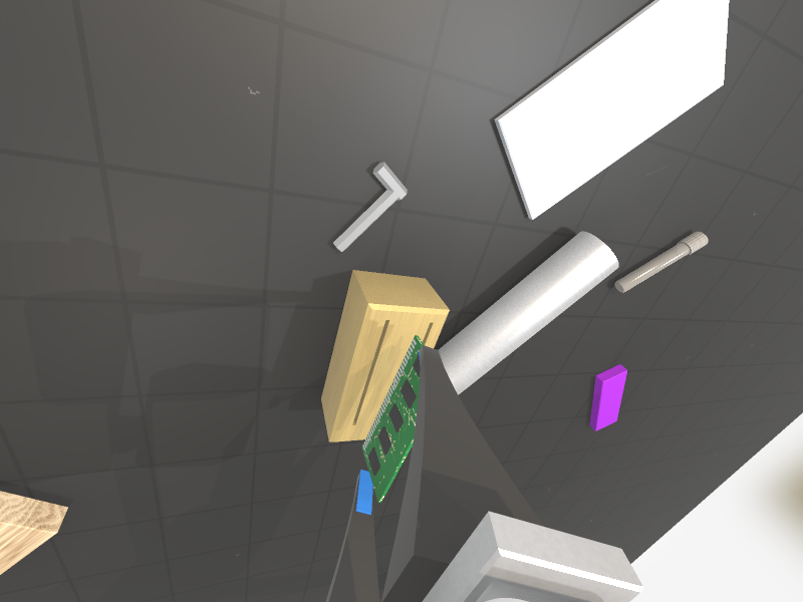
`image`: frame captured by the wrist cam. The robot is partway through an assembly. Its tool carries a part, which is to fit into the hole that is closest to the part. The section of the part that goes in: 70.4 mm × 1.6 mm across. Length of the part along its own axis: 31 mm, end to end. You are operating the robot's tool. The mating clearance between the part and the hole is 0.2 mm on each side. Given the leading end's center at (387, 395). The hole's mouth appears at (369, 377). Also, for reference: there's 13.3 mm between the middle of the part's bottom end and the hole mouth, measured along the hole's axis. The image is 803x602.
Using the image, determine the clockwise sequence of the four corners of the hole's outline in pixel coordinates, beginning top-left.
(385, 321), (389, 322), (356, 423), (352, 424)
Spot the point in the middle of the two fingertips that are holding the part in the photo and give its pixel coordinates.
(394, 417)
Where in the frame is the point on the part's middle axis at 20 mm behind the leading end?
(401, 427)
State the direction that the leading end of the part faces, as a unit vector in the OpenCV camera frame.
[-0.31, -0.49, 0.81]
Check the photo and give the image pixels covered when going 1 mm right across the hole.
2.0
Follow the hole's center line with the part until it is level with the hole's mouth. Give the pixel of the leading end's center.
(380, 375)
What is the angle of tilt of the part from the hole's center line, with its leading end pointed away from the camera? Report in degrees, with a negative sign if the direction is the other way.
2.7
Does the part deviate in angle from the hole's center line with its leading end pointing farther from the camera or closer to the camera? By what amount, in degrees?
2.7° farther
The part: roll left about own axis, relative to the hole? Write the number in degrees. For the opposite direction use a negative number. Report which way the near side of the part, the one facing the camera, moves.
-7.1
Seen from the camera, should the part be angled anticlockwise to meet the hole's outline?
Yes
